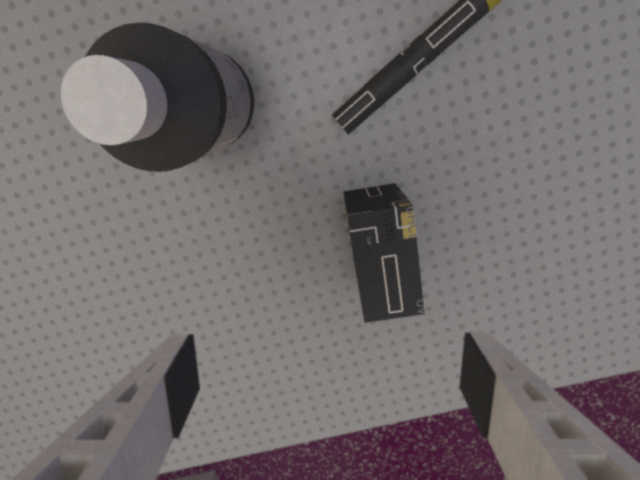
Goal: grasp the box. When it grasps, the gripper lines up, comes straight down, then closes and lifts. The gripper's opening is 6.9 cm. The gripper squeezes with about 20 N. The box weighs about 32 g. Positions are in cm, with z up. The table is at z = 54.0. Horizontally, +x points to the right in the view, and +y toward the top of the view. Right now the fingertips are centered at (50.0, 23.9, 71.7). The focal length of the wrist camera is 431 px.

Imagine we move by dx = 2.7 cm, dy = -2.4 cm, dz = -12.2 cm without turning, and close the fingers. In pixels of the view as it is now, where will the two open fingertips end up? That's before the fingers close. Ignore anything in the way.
(314, 271) and (440, 270)

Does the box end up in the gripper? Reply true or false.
true

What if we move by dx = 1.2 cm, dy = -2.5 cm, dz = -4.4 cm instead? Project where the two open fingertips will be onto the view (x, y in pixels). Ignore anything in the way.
(267, 351) and (451, 350)

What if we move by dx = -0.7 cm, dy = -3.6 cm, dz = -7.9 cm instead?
(238, 330) and (387, 329)
